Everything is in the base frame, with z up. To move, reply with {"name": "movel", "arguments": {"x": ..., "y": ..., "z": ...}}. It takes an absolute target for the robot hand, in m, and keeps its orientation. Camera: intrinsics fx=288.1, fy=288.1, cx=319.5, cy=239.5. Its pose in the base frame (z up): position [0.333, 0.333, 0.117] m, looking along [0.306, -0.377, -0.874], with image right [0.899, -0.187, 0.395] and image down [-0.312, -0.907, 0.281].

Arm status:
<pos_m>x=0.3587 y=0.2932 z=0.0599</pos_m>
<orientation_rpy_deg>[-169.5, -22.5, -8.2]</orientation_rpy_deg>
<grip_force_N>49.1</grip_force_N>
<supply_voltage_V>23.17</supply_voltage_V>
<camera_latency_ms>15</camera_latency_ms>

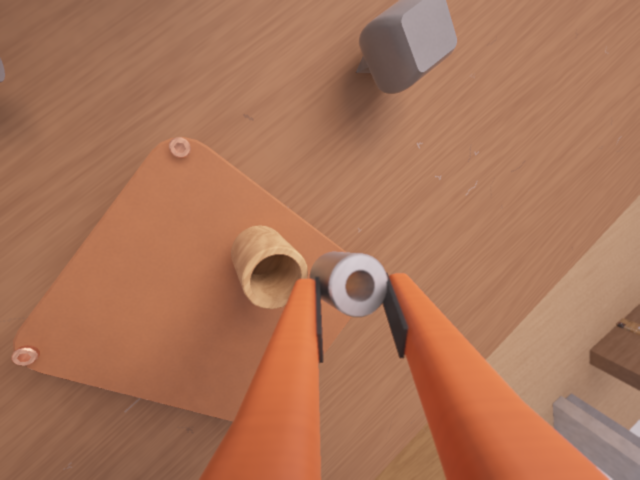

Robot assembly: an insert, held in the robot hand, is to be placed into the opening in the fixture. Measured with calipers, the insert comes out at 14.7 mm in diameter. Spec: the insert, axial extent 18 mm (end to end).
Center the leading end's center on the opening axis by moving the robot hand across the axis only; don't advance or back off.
{"name": "movel", "arguments": {"x": 0.3440, "y": 0.2946, "z": 0.0599}}

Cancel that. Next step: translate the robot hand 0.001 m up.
{"name": "movel", "arguments": {"x": 0.3587, "y": 0.2932, "z": 0.0609}}
